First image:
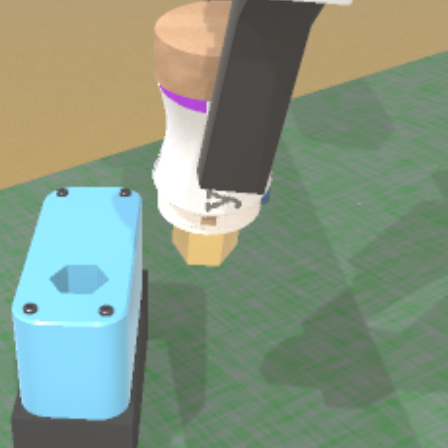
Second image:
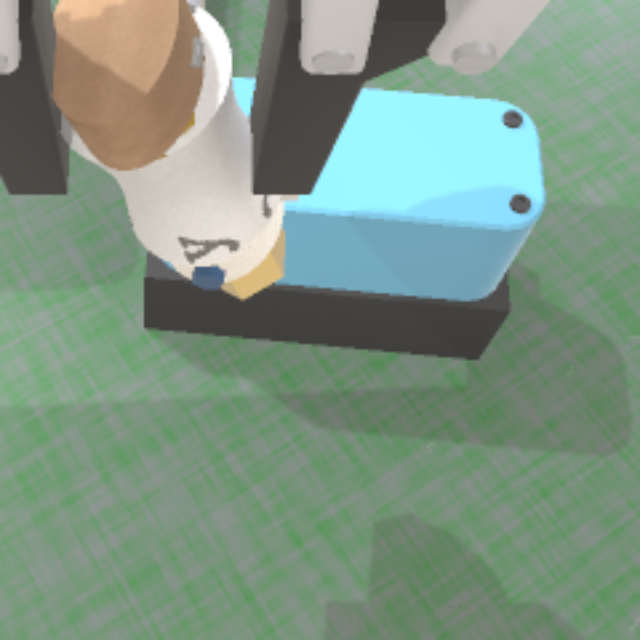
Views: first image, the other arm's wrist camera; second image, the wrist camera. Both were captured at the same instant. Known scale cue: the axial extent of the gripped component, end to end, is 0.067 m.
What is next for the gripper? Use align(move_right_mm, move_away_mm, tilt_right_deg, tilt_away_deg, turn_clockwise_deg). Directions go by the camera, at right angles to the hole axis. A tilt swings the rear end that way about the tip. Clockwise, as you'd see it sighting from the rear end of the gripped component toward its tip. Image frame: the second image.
align(-0.2, 33.4, 19, 4, -1)
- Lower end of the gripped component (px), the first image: (204, 244)
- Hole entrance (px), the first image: (79, 279)
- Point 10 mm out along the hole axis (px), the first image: (77, 247)
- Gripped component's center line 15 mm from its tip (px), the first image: (208, 205)
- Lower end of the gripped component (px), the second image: (246, 259)
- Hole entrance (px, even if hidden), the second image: (265, 144)
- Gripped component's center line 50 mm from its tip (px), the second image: (154, 102)
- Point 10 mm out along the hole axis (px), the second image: (270, 115)
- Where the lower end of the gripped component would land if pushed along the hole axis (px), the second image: (240, 292)
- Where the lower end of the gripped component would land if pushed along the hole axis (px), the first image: (202, 288)
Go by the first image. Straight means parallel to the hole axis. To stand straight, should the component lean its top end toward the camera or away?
away
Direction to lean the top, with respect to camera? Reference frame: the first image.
Away from the camera.
